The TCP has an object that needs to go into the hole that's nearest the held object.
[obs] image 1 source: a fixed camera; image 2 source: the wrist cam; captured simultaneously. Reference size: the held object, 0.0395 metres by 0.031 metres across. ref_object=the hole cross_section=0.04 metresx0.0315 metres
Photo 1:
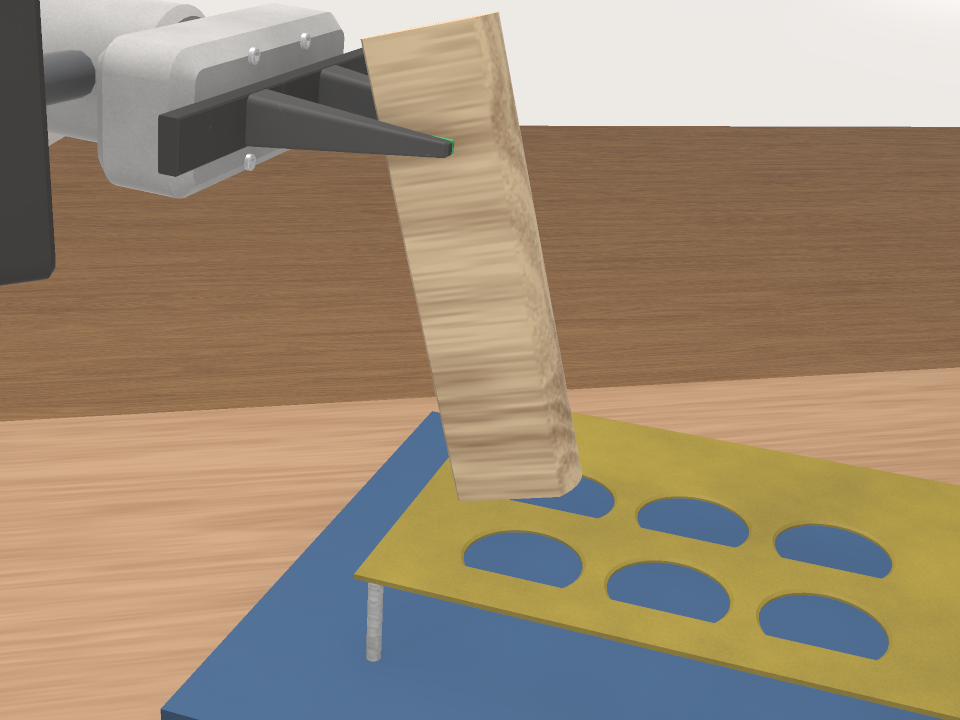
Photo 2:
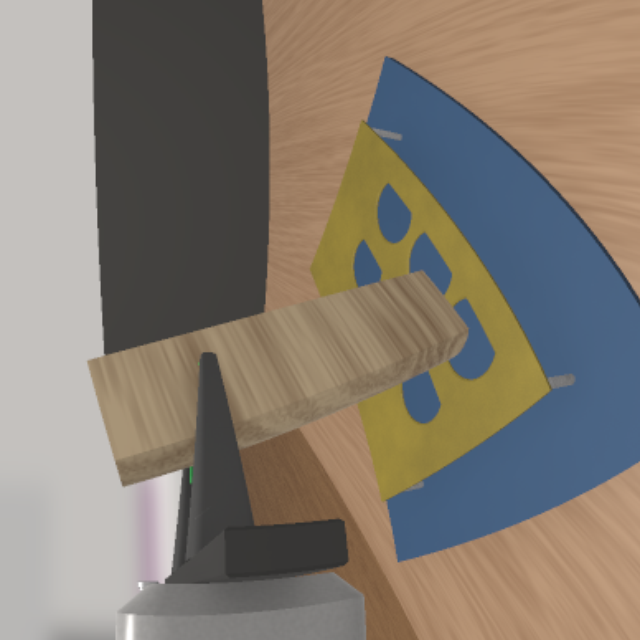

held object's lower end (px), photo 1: (519, 483)
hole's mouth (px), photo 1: (523, 558)
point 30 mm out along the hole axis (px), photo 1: (530, 478)
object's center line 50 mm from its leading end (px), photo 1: (489, 331)
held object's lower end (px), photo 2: (433, 315)
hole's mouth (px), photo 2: (467, 338)
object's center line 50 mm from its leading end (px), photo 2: (351, 346)
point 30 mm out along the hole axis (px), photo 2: (426, 340)
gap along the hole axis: 36 mm
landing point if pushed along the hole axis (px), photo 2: (484, 316)
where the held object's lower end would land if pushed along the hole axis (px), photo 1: (511, 583)
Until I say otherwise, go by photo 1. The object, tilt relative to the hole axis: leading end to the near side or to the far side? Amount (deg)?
near side, 5.2 degrees
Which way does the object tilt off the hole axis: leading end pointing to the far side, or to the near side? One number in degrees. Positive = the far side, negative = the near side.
-5.2
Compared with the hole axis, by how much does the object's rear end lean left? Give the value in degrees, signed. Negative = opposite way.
14.6
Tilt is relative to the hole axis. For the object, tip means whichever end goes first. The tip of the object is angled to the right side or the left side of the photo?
It is angled to the right side.
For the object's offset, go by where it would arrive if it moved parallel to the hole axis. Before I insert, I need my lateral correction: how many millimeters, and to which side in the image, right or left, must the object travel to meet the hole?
3 mm, right
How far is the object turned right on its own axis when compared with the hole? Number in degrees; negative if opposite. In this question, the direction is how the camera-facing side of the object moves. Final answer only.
0.5
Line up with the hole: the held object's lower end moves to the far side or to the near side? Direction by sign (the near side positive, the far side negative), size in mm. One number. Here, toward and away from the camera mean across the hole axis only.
-16
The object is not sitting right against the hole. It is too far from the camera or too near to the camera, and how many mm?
Too near to the camera, by 16 mm.
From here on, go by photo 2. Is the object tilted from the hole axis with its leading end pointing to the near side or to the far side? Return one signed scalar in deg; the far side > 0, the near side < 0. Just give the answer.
8.3
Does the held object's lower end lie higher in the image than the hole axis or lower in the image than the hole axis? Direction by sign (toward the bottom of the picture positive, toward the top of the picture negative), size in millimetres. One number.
-11
